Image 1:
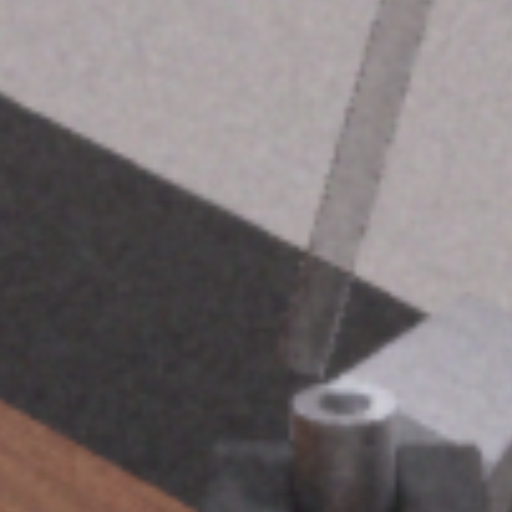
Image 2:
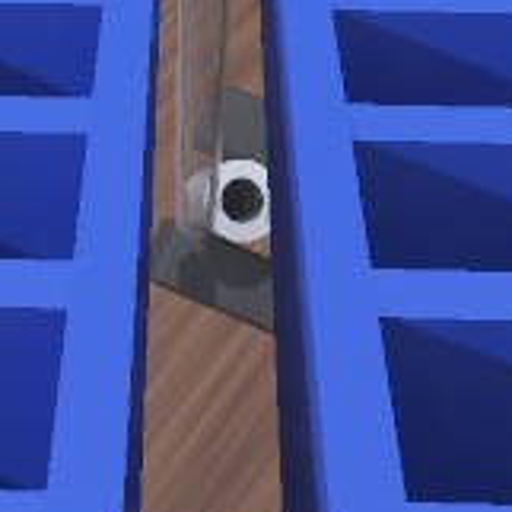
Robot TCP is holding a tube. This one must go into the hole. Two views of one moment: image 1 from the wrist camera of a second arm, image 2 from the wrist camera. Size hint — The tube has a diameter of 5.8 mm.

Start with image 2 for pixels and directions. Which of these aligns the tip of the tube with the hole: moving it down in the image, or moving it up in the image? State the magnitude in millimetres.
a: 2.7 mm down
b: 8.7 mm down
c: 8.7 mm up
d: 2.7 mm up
d
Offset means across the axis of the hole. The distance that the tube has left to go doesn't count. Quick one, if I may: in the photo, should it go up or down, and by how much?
Up, 2.7 mm
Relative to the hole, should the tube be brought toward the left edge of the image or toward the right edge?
It should be brought toward the right edge.
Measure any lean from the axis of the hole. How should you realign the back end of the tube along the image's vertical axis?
Tilt it down
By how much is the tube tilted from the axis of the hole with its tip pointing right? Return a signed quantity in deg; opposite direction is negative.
+4
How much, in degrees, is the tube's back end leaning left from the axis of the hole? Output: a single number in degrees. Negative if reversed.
+4
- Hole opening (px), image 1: (344, 402)
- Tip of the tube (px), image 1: (299, 367)
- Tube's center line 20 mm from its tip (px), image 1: (349, 195)
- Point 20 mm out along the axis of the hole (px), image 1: (344, 226)
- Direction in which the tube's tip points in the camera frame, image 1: [-0.28, 0.95, 0.10]
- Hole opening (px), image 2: (242, 200)
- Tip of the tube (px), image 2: (196, 219)
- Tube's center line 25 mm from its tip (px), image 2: (198, 154)
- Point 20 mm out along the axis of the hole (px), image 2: (260, 199)
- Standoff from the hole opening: 1.9 mm
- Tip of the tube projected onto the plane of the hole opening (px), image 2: (195, 219)
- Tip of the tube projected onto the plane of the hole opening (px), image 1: (299, 383)
